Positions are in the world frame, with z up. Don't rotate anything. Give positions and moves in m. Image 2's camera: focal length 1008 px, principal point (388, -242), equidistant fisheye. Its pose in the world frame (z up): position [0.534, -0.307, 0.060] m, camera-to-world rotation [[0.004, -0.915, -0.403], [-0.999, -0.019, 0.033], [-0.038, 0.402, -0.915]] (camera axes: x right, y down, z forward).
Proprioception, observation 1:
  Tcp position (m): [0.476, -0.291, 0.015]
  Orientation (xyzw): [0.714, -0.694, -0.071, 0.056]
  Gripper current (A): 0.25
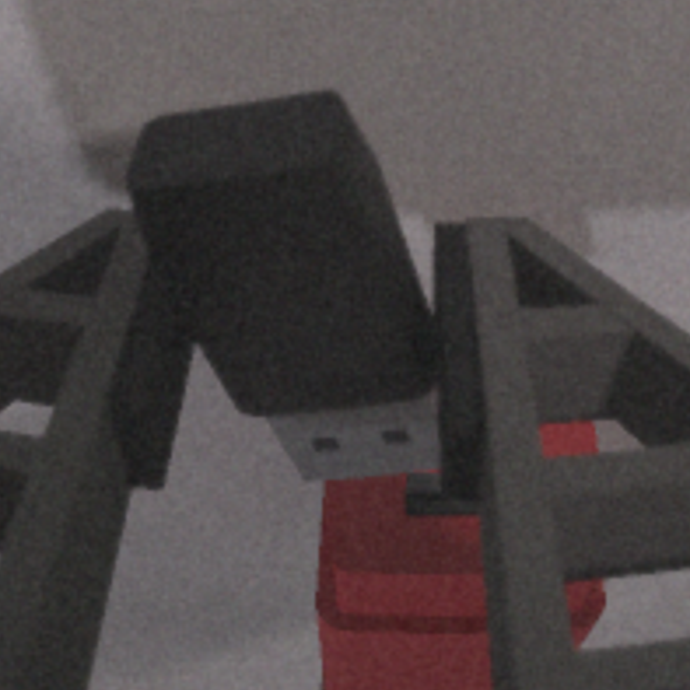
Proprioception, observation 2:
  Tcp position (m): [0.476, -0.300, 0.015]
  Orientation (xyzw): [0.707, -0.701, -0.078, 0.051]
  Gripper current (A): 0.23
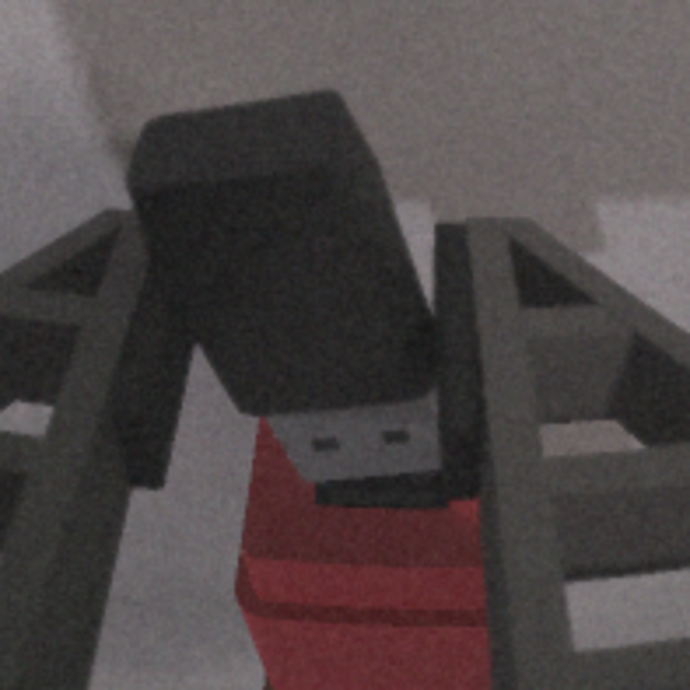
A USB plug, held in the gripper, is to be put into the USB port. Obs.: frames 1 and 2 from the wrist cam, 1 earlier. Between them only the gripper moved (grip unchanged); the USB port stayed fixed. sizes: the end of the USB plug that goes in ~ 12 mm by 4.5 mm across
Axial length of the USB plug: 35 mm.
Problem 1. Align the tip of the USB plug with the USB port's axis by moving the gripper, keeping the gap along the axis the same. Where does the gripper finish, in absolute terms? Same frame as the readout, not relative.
[0.476, -0.300, 0.011]
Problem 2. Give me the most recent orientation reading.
[0.707, -0.701, -0.078, 0.051]
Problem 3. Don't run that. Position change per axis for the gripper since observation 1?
[0.000, -0.009, 0.000]
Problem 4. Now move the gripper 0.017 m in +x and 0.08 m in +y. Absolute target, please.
[0.493, -0.220, 0.015]
